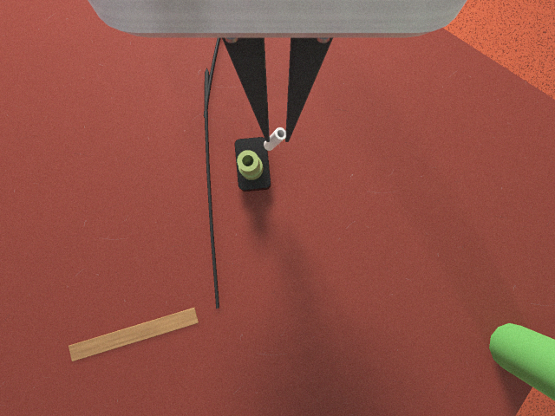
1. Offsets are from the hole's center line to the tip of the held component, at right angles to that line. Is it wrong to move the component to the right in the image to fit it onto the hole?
Yes
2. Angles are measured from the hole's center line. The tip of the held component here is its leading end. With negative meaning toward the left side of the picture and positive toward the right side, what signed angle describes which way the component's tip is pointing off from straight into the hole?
-19°
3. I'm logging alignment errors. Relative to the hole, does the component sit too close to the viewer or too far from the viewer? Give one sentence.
It sits too far from the viewer.
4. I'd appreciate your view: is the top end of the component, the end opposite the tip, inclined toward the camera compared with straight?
Yes
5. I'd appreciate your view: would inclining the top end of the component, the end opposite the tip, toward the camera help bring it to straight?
No
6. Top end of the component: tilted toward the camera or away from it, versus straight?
Toward
